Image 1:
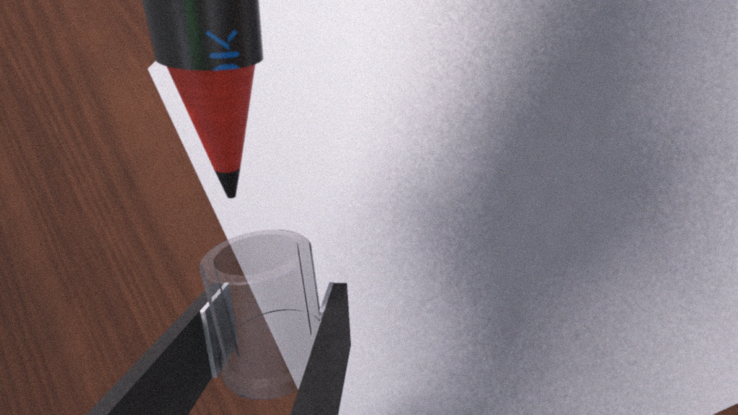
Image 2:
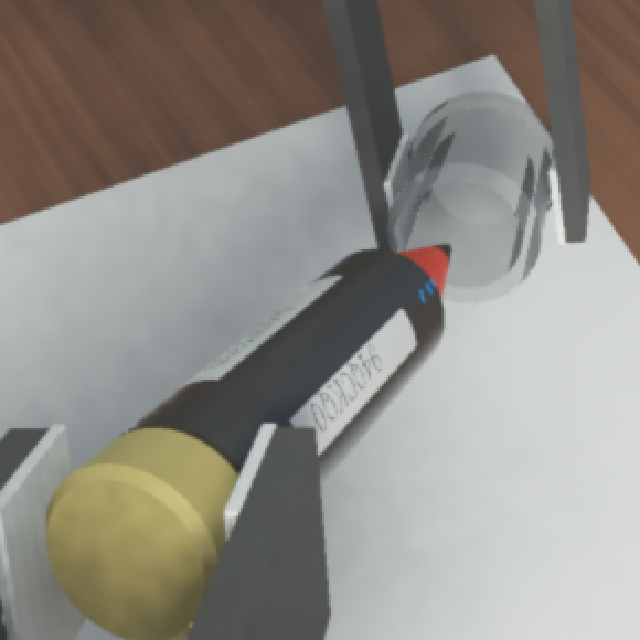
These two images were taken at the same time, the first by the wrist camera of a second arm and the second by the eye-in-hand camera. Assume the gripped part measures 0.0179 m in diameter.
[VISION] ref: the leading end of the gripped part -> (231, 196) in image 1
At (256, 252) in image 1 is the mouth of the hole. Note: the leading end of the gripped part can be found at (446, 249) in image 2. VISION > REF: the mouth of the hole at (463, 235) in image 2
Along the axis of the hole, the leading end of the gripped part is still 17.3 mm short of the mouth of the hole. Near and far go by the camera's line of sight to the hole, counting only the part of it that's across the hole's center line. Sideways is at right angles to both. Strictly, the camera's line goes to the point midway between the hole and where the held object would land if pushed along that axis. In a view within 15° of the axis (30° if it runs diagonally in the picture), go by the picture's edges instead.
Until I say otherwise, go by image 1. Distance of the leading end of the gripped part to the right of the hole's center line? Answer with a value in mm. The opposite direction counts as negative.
-2.9
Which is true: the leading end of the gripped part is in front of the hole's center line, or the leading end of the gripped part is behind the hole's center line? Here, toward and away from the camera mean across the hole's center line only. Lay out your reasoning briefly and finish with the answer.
Image 1: leading end at (231, 196), hole at (256, 252)
Image 2: leading end at (446, 249), hole at (463, 235)
Let g be the gap along the axis, d the offset away from image 1's camera, and s the offset to the right in image 1
s ≈ -2.9 mm
In image 1 it looks 13.0 mm out along the axis: 0.89 g + 0.45 d + 0.01 s = 13.0
In image 2 it looks -1.9 mm across the axis (right is positive): 0.73 d - 0.68 s = -1.9
Solving: g = 17.3 mm, d = -5.3 mm
Answer: In front
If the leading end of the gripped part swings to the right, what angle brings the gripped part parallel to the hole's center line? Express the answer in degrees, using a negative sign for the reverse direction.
+3
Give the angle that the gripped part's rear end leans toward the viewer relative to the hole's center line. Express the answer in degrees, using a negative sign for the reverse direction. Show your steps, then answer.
If it were straight, the gripped part would be seen about 71° from end-on
It's seen about 59° from end-on
Its rear end leans 71 - 59 = 12° toward the viewer, so its leading end points away from the viewer
Answer: +12
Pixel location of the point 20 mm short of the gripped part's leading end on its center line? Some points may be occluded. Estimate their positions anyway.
(218, 105)
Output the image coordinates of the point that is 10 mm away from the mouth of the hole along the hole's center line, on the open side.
(249, 215)
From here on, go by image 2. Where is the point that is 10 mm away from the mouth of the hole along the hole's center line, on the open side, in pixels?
(455, 262)
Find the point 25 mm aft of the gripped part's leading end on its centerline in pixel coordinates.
(391, 302)
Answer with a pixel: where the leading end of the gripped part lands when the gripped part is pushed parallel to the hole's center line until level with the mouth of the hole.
(461, 203)
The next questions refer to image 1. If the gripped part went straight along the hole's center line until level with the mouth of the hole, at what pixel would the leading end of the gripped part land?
(246, 265)
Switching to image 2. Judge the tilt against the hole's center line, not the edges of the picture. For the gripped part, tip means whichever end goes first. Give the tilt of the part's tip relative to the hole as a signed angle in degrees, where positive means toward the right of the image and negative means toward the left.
+11°
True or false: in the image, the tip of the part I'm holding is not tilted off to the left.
True
